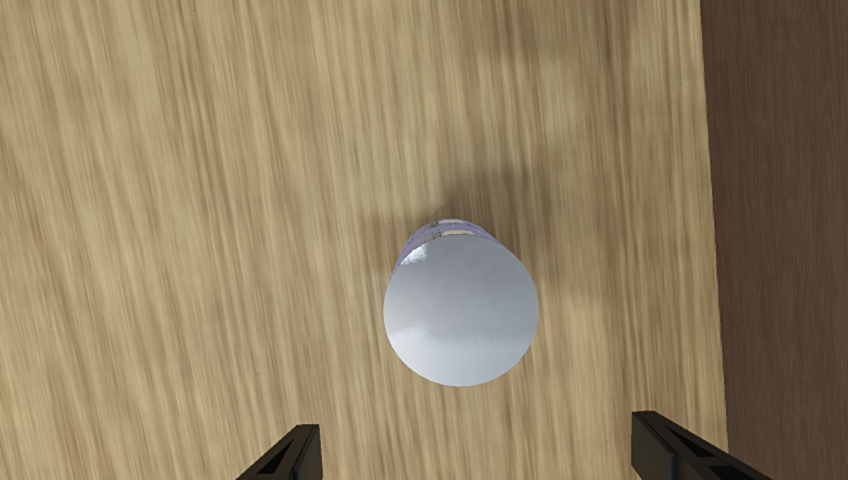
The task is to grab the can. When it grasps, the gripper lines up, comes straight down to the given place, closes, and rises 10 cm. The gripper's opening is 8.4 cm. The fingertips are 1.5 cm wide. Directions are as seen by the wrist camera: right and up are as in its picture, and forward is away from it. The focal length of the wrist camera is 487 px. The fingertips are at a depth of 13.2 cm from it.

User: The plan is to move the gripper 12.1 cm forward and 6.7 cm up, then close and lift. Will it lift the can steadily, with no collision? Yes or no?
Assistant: No

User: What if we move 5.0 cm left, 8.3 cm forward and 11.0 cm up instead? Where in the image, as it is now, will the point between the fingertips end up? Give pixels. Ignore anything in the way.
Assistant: (343, 117)

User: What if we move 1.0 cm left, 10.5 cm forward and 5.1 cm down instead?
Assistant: (432, 459)

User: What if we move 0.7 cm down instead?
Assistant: (475, 470)

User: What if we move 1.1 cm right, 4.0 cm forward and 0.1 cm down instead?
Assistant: (495, 399)

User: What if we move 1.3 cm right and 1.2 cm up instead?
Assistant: (524, 398)

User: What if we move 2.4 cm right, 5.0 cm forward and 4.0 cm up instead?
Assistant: (525, 282)

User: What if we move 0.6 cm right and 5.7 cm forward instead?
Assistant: (475, 382)
